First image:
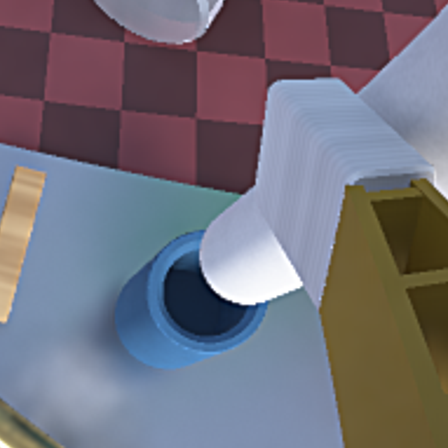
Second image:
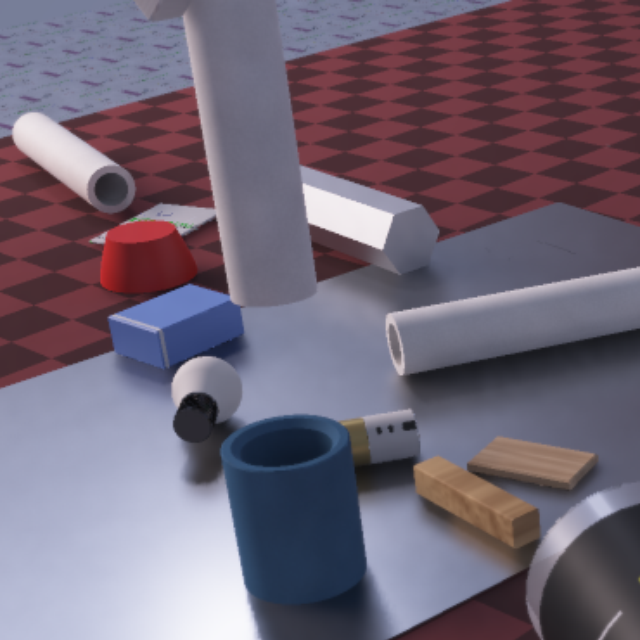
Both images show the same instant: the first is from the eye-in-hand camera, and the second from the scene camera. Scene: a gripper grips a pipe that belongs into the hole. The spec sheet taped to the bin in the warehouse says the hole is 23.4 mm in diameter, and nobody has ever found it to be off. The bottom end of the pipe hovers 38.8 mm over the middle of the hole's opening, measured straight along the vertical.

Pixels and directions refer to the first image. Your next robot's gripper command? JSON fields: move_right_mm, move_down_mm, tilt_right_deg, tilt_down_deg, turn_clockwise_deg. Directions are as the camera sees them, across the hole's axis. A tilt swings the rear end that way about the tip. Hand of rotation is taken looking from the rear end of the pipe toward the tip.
{"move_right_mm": 3.8, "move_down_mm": 0.1, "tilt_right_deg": 3, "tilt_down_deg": -4, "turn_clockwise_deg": 0}
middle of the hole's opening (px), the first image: (209, 290)
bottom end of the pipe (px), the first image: (248, 254)
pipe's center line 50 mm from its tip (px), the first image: (342, 196)
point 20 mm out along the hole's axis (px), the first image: (235, 273)
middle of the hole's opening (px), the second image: (285, 441)
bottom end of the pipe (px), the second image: (274, 294)
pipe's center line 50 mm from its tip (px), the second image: (241, 86)
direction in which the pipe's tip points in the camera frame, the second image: [0.06, 0.91, 0.41]
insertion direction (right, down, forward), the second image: [0.03, 0.87, 0.48]
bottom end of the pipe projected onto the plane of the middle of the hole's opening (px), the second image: (296, 435)
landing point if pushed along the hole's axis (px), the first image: (194, 291)
